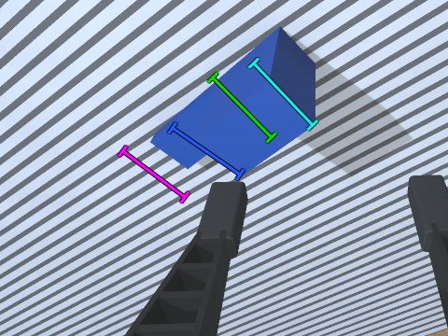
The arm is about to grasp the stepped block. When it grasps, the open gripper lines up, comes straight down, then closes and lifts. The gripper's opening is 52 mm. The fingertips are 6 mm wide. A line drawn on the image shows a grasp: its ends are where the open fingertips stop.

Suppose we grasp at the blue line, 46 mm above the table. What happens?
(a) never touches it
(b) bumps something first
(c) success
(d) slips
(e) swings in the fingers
a
